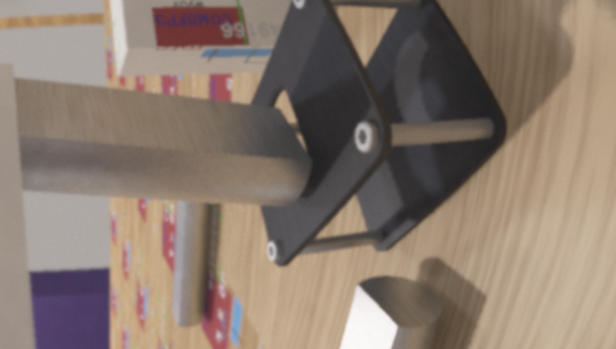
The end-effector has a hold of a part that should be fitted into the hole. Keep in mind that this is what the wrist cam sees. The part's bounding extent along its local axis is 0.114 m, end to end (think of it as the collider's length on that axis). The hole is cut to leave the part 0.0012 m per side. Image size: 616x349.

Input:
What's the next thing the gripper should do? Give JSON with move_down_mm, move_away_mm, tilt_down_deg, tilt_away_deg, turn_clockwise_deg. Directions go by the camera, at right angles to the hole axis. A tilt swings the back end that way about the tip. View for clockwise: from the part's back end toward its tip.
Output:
{"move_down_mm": -4.6, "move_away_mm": 7.4, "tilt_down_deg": 7, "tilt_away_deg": 8, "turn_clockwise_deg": 17}
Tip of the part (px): (283, 155)
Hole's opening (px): (284, 139)
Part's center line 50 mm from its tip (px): (116, 140)
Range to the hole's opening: 16.2 cm
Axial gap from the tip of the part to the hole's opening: 3.9 mm
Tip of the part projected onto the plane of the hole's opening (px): (295, 154)
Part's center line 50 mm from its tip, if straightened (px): (110, 165)
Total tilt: 11°
